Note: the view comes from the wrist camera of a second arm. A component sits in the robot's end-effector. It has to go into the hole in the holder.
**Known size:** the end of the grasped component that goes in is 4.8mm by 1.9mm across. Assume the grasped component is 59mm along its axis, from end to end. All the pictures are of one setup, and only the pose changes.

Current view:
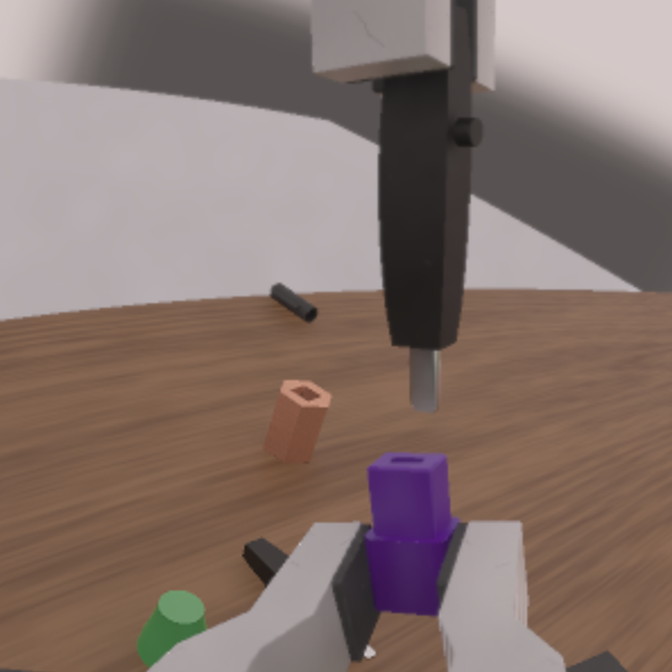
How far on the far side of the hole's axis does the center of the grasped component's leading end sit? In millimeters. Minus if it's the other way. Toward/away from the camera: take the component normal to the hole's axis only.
-1.6
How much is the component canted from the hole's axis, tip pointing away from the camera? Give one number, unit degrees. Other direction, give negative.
5
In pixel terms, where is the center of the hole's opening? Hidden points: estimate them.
(407, 460)

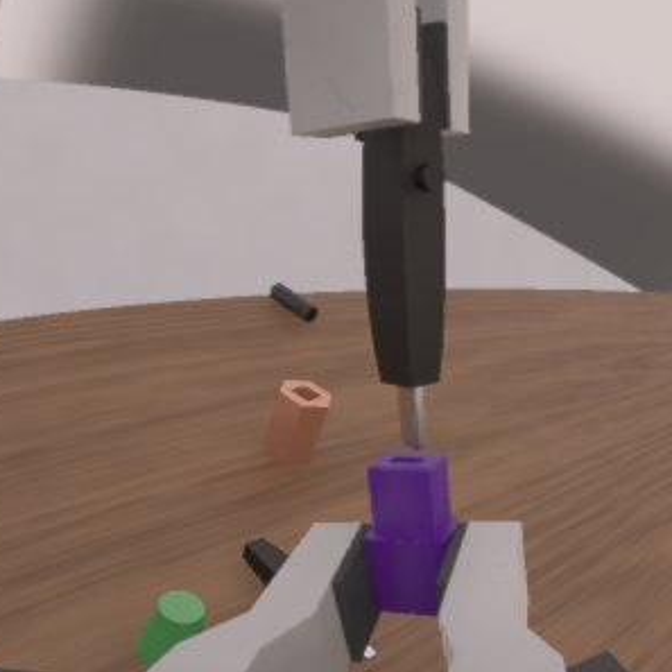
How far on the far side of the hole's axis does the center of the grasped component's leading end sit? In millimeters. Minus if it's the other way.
1.6
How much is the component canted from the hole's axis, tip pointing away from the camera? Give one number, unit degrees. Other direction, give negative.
0
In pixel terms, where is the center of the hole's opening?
(407, 460)

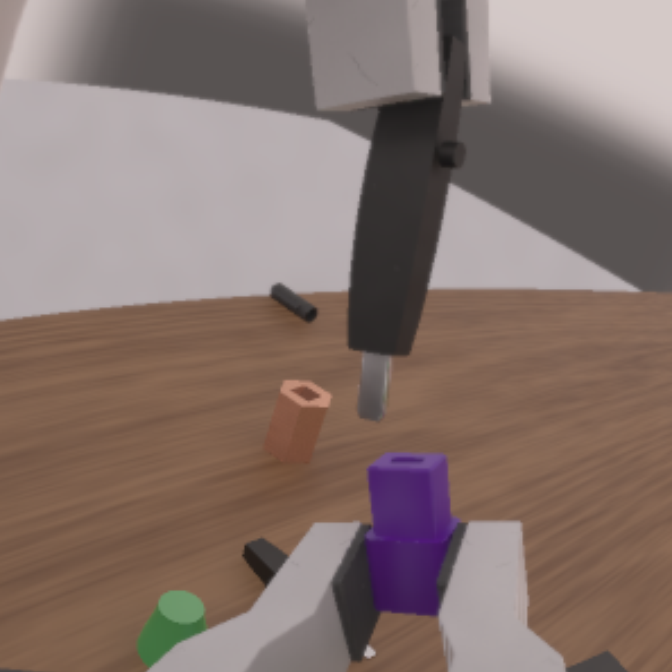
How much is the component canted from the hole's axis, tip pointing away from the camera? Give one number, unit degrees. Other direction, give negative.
-4
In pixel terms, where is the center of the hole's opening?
(407, 460)
